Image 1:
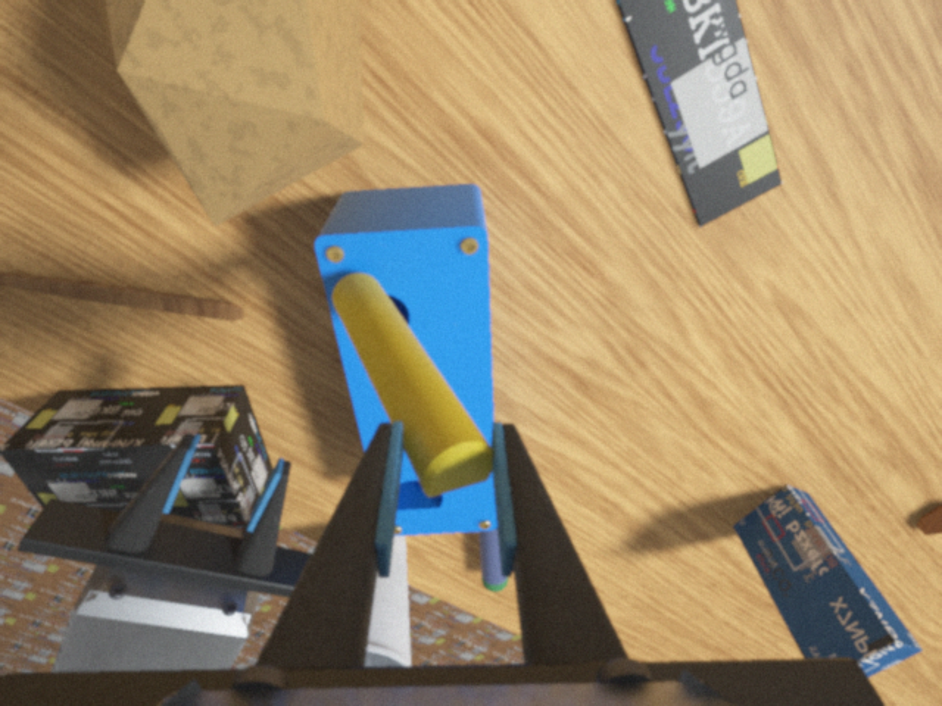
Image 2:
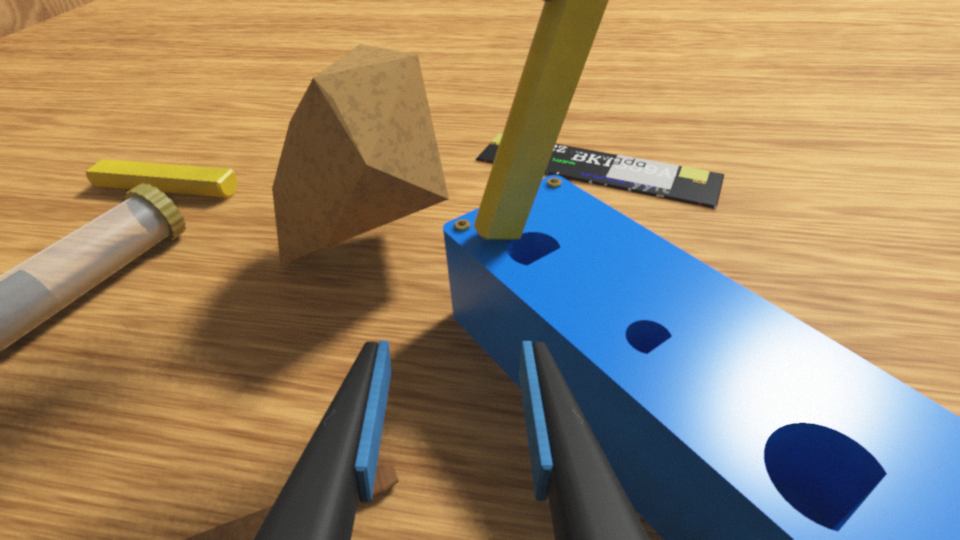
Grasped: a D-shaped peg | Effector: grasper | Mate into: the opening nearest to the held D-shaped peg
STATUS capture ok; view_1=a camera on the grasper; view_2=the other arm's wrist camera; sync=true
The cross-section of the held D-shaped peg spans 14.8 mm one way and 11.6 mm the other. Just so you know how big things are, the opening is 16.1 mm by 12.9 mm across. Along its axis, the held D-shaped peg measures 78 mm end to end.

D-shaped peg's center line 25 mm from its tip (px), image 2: (522, 157)
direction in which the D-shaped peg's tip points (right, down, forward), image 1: [-0.42, -0.52, 0.74]
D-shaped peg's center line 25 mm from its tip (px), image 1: (380, 335)
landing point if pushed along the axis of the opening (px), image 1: (357, 290)
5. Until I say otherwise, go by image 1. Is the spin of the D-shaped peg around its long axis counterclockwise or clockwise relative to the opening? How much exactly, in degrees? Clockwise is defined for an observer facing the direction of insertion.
8° clockwise
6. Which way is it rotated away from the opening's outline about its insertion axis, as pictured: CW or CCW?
CW
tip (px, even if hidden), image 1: (356, 294)
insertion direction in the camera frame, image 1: [-0.03, -0.57, 0.82]
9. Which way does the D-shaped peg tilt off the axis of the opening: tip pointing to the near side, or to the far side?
far side
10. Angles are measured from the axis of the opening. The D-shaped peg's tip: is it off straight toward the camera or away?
Away, by 8°.
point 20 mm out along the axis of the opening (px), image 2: (535, 192)
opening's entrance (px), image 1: (384, 316)
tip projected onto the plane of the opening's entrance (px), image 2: (496, 241)
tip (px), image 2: (496, 234)
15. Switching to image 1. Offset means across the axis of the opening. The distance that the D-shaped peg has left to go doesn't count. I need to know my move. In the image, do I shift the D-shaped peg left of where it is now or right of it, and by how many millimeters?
Right of it, 9.8 mm
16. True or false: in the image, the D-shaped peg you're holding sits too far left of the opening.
True
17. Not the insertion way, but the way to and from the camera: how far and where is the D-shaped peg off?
6.6 mm too close to the camera
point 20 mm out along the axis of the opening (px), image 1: (376, 353)
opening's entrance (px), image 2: (533, 248)
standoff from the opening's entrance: 2.6 mm
